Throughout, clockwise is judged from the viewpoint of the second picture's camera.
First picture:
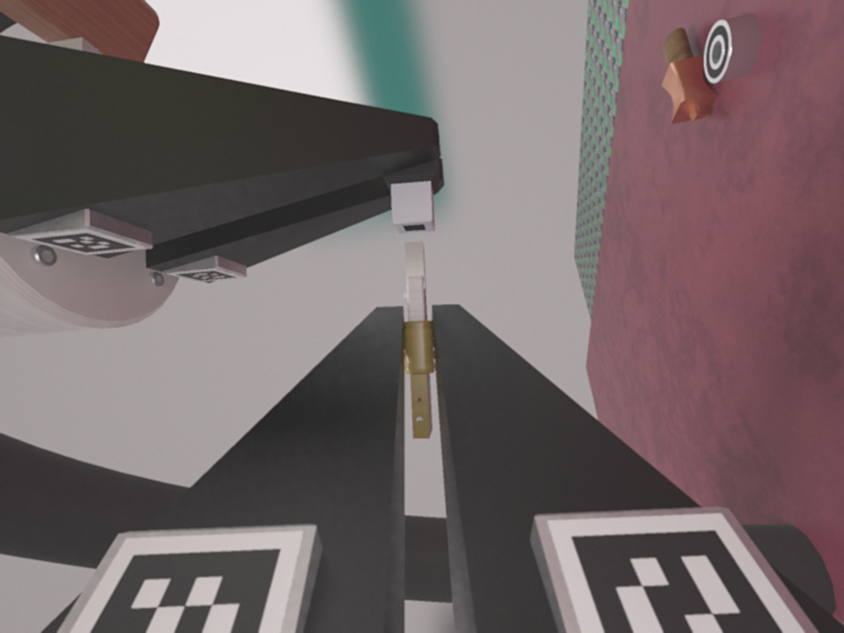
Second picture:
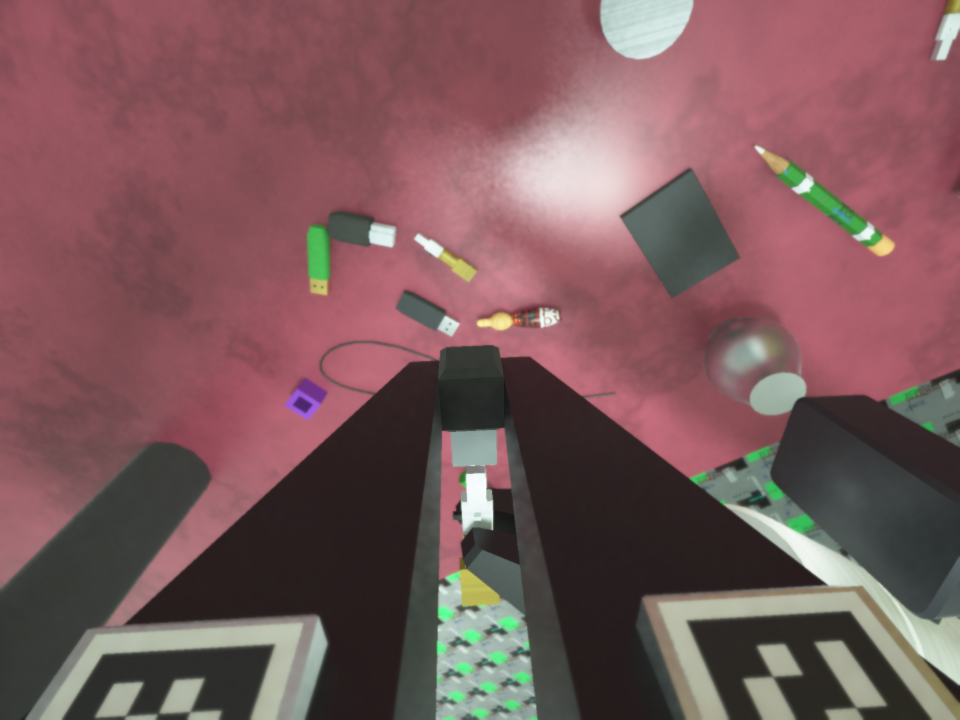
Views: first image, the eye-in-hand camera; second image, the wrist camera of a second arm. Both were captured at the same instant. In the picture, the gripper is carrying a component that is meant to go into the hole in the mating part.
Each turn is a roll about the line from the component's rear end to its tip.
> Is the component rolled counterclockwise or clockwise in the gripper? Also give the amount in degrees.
Clockwise, 6 deg
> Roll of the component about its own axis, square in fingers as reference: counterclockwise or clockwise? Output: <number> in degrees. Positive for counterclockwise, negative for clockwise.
-6
